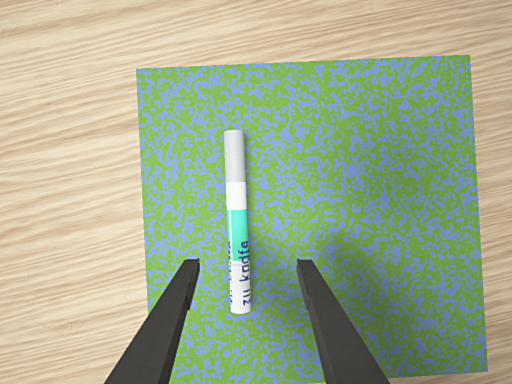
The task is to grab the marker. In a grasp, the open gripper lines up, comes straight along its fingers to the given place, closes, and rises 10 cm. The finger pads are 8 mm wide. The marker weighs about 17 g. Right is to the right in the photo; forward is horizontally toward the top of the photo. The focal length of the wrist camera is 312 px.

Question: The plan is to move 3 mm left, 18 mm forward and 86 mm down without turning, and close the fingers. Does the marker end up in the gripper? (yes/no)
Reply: yes

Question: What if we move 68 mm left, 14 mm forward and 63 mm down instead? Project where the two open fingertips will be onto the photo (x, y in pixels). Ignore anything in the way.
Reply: (117, 225) and (188, 226)

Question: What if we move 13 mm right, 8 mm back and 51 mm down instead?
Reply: (231, 259) and (304, 259)
